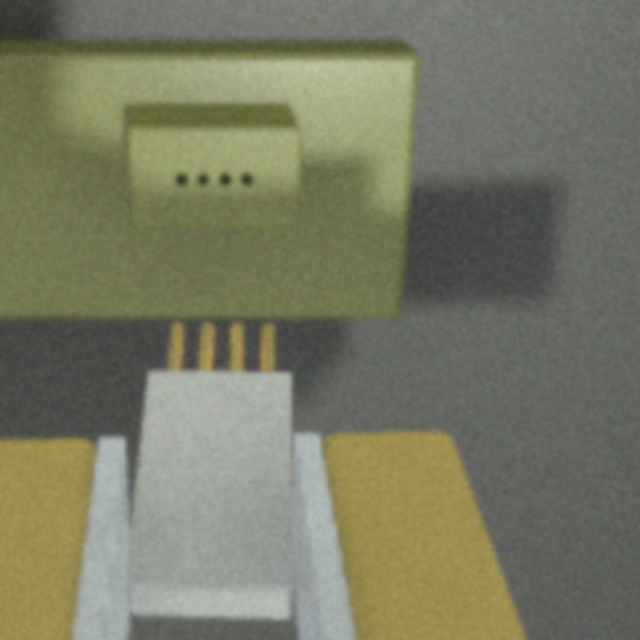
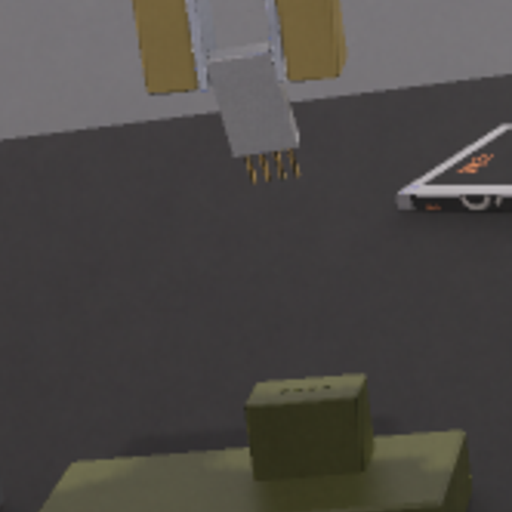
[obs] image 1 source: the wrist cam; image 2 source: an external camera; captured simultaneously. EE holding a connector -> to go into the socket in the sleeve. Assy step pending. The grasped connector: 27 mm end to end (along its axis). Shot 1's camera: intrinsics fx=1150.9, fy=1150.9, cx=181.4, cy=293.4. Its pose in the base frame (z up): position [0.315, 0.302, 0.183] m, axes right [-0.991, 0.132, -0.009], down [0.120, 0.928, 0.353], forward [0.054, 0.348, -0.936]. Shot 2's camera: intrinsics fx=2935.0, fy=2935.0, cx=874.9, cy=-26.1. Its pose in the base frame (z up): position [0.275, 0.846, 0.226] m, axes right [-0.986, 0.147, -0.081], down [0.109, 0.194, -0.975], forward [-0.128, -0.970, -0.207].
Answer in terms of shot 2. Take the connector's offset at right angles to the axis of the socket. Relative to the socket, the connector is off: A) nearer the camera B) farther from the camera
A
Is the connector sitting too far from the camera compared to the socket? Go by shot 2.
No
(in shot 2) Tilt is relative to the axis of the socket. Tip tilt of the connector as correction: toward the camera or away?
As correction, the tip should be tilted 19° toward the camera.
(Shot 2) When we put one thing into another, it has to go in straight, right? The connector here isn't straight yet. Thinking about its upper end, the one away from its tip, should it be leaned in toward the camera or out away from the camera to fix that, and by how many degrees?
Out away from the camera, 19 degrees.
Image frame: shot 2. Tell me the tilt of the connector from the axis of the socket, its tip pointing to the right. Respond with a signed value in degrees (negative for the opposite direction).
7
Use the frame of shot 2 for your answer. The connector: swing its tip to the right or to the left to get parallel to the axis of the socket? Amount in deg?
left, 7°
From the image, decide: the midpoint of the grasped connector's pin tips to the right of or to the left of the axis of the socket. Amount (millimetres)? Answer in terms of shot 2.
0 mm
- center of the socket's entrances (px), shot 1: (214, 179)
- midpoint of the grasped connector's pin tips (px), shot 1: (223, 327)
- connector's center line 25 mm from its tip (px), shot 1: (210, 574)
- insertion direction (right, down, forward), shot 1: [0.01, -0.35, 0.94]
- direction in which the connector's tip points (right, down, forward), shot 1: [0.06, -0.66, 0.75]
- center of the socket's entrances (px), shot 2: (305, 389)
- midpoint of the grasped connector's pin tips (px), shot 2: (276, 179)
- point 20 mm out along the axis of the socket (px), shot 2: (291, 282)
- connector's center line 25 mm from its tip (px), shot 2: (242, 62)
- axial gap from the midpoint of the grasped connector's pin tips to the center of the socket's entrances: 40 mm
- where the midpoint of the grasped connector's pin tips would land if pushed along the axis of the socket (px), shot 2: (303, 393)
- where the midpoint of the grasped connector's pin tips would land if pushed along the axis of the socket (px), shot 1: (214, 198)
